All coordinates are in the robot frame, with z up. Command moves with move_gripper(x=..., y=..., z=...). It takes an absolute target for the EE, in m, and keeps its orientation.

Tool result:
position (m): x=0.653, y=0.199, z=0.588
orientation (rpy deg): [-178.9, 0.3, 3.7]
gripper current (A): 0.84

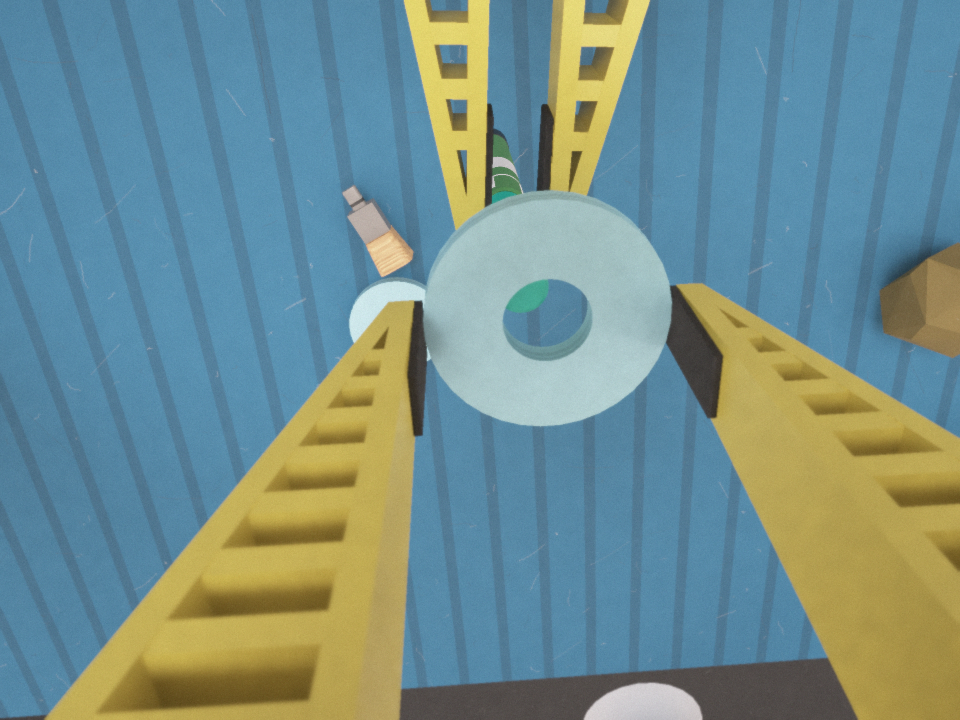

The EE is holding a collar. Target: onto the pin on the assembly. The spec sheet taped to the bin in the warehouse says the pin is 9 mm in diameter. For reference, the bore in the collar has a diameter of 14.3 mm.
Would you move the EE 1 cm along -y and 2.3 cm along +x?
move_gripper(x=0.676, y=0.189, z=0.588)

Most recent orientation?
[-178.9, 0.3, 3.7]
